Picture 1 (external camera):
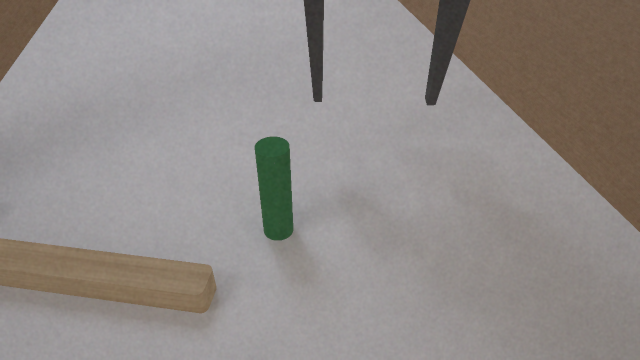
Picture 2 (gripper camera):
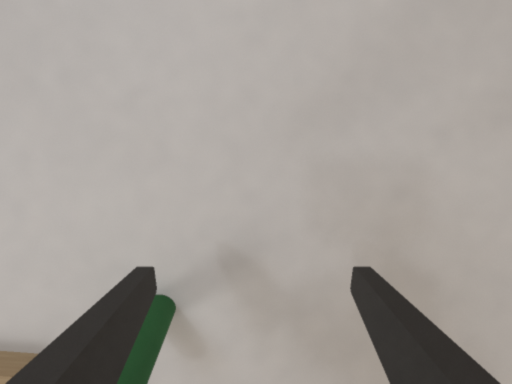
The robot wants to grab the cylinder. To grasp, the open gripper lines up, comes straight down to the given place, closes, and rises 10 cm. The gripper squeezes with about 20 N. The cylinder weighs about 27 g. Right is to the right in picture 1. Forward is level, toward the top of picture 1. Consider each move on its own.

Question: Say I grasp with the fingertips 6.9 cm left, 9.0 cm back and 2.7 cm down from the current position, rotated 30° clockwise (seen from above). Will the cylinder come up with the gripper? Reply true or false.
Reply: false

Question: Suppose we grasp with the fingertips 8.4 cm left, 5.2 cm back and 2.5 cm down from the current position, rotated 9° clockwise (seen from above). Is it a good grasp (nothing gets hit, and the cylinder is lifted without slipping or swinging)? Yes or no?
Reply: No

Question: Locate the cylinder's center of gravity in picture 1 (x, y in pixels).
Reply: [275, 191]
